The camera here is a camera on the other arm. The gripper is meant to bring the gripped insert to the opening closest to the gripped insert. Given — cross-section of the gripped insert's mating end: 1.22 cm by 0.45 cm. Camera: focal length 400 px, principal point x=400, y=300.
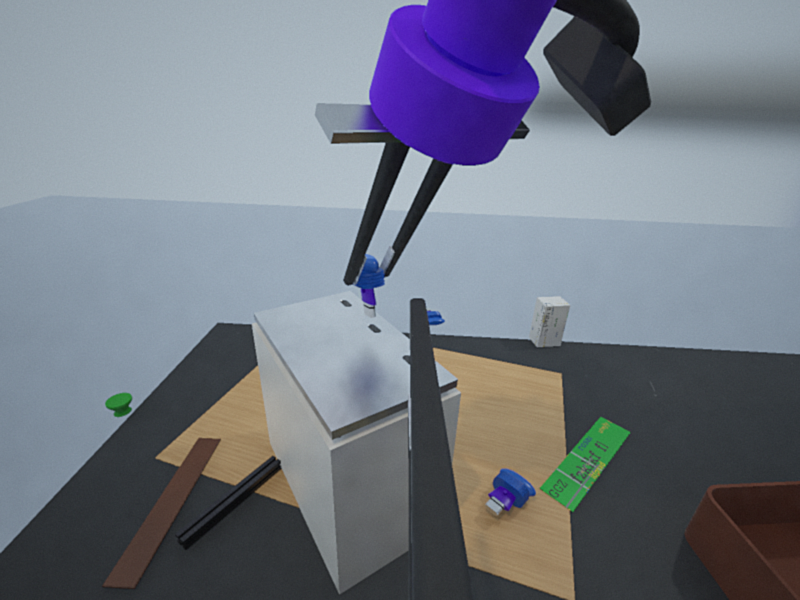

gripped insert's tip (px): x=370, y=315
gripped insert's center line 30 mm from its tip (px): x=366, y=273
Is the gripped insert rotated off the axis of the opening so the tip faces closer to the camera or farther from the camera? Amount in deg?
closer, 8°
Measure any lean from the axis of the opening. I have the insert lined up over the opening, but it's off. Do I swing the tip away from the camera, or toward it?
Away from the camera.
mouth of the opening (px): x=374, y=328
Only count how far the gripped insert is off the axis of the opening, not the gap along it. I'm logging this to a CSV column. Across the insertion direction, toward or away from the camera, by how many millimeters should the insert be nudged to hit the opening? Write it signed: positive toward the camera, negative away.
-9.5
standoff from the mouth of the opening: 16.3 mm
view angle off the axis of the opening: 60°
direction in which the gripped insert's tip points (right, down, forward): [0.06, 0.94, 0.33]
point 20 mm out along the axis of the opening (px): x=374, y=304
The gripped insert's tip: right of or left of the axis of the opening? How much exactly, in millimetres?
left, 3.1 mm
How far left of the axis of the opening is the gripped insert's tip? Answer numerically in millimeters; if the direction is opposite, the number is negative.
+3.1
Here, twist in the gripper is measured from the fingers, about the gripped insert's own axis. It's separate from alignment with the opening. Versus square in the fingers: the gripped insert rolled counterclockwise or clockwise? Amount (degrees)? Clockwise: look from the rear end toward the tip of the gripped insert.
0°
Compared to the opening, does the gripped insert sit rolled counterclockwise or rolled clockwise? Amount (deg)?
0°
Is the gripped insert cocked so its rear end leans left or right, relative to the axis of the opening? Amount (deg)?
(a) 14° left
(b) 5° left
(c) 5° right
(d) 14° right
b
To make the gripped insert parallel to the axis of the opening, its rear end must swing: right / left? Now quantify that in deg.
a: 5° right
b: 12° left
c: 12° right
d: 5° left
a
